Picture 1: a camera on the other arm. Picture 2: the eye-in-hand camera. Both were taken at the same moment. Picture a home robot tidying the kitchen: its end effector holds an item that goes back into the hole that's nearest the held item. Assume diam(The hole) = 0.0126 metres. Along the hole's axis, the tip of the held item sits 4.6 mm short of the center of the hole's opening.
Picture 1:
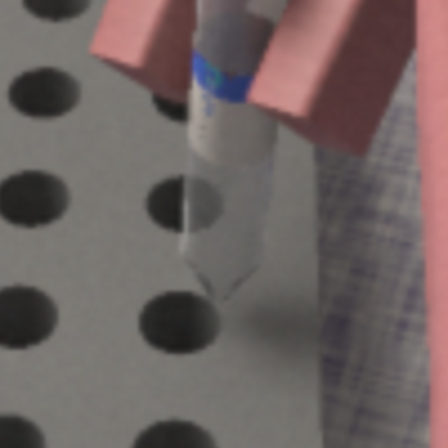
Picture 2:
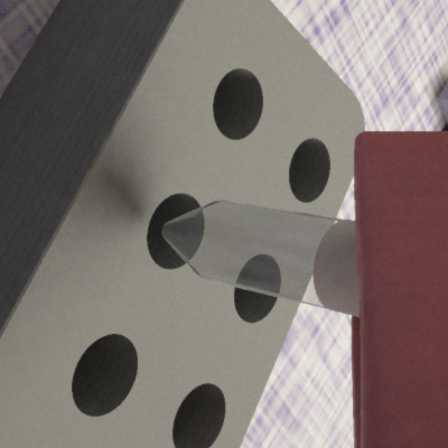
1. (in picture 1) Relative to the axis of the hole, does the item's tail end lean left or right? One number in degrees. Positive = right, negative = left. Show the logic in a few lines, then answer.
Leading end at (218, 294)
50 mm back along its center line: (240, 52)
If it were straight, that would be at (226, 45)
The difference has a component of 14.0 px right
At about 7.67 px/mm, that's 14.0 / 7.67 = 1.8 mm
Its tail end leans asin(1.8 / 50) = 2° that way, so its leading end points left
=> 2
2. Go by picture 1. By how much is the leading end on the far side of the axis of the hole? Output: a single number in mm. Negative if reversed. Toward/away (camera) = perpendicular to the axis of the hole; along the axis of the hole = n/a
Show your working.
Picture 1: leading end at (218, 294), hole at (179, 322)
Picture 2: leading end at (169, 230), hole at (176, 231)
Let g be the gap along the axis, d the offset away from picture 1's camera, and s the offset to the right in picture 1
s ≈ 5.8 mm
In picture 1 it looks 4.2 mm out along the axis: 0.64 g + 0.77 d - 0.01 s = 4.2
In picture 2 it looks -1.1 mm out along the axis: 0.7 g - 0.18 d - 0.7 s = -1.1
Solving: g = 4.7 mm, d = 1.7 mm
=> 1.7
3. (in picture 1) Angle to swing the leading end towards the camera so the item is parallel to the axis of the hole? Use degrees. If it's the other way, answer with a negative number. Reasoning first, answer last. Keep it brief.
If it were straight, the item would be seen about 40° from end-on
It's seen about 39° from end-on
Its tail end leans 40 - 39 = 1° towards the camera, so its leading end points away from the camera
=> 1
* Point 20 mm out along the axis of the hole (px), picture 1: (180, 233)
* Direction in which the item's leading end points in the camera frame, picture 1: [-0.11, 0.74, 0.66]
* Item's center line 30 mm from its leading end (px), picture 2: (316, 259)
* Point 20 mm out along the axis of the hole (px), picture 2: (266, 253)
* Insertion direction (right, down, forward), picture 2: [-0.78, -0.07, 0.62]
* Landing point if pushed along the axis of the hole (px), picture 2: (149, 225)
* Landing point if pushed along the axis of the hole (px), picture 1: (218, 314)
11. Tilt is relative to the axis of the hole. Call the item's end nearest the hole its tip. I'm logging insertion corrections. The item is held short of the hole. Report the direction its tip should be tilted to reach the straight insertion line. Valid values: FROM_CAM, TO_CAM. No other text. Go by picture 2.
TO_CAM
